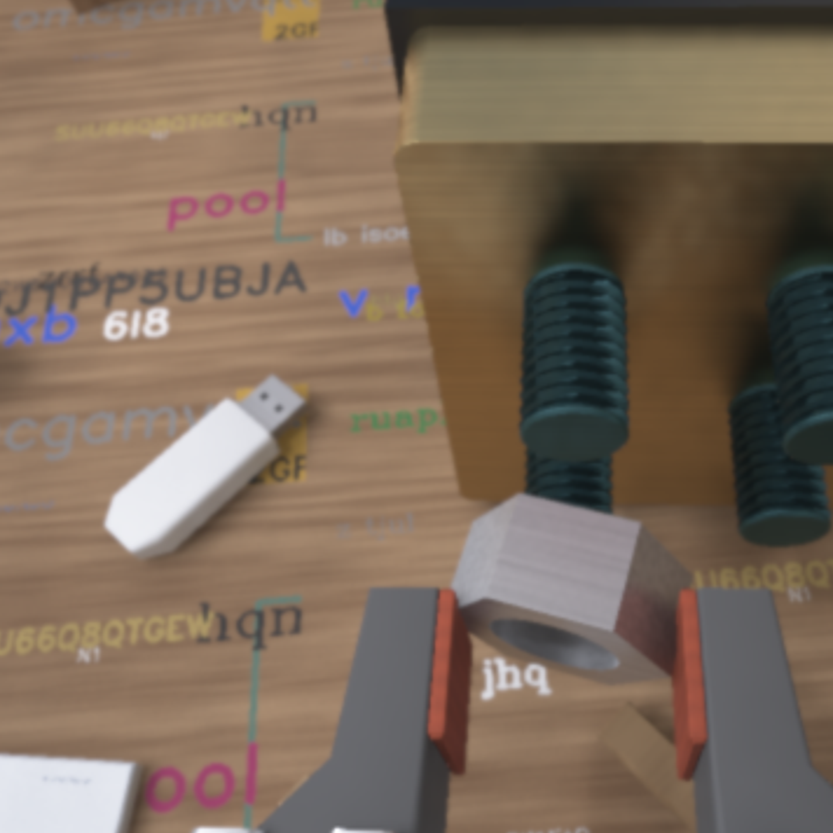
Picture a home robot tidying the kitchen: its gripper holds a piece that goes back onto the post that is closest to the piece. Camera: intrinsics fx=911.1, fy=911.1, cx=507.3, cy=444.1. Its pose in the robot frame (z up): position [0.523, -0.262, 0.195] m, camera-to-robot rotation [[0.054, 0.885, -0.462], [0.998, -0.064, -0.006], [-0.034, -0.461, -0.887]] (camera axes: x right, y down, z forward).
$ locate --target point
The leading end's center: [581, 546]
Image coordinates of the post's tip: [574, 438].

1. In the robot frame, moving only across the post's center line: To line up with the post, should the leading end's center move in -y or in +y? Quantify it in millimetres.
1 mm -y

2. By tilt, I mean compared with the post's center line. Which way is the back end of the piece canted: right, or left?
It's canted left.

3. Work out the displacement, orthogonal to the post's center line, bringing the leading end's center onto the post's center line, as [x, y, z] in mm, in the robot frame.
[-0.1, -0.9, -1.3]

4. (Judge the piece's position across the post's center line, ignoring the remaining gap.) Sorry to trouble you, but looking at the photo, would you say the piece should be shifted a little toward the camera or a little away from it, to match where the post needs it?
away

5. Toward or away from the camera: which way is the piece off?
Toward the camera

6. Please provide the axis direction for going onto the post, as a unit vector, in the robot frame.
[-1.00, 0.09, 0.00]

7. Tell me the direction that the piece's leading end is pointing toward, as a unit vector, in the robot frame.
[-0.94, 0.34, 0.01]
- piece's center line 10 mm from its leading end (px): [560, 618]
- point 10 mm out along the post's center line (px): [574, 504]
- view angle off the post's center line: 62 degrees
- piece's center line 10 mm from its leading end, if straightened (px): [581, 620]
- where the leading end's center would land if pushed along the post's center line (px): [581, 434]
